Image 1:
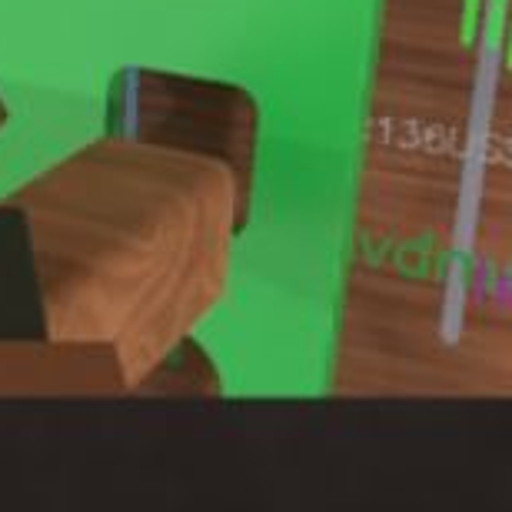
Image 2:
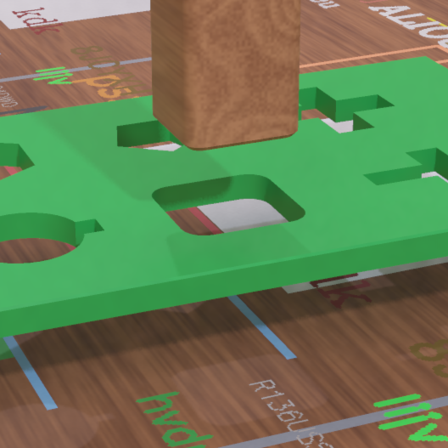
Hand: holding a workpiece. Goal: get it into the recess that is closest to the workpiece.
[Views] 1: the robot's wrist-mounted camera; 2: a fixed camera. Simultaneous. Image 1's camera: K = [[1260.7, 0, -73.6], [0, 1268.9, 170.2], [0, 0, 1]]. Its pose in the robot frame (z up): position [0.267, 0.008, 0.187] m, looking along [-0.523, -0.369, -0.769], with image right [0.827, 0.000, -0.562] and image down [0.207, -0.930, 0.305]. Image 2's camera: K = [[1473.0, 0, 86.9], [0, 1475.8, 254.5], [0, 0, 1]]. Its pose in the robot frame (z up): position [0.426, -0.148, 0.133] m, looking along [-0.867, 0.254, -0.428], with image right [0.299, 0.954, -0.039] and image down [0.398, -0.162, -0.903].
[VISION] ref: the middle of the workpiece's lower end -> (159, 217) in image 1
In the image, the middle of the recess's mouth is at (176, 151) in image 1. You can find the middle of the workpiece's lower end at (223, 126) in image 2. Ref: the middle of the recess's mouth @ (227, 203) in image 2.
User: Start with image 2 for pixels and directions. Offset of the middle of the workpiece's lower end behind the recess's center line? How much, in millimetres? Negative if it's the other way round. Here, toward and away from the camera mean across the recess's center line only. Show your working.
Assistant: Image 2: tip at (223, 126), recess at (227, 203)
Image 1: tip at (159, 217), recess at (176, 151)
Let g be the gap along the axis, d the offset away from image 2's camera, and s the offset to the right in image 2
s ≈ -0.6 mm
In image 2 it looks 13.2 mm out along the axis: 0.92 g + 0.4 d = 13.2
In image 1 it looks 5.6 mm across the axis (down is positive): -0.92 d - 0.4 s = 5.6
Solving: g = 16.9 mm, d = -5.8 mm
=> -5.8

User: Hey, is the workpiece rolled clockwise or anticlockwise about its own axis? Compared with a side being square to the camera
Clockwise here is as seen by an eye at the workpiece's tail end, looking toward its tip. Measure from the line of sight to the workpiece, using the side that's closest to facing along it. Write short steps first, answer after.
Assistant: Across its tip, its midline runs from (172, 133) to (274, 118)
Square to the camera, that would run from (169, 126) to (278, 125)
So it's rolled about 22° anticlockwise
=> anticlockwise
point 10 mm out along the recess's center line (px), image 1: (146, 173)
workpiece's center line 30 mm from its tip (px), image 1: (48, 306)
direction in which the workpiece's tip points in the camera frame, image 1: [0.56, -0.30, 0.77]
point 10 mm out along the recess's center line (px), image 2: (227, 151)
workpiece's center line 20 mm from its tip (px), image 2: (224, 11)
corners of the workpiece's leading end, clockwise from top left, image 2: (154, 116), (252, 101), (297, 136), (192, 152)
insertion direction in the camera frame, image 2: [0.04, 0.90, 0.43]
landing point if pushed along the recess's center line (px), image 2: (223, 216)
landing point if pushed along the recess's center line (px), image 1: (209, 177)
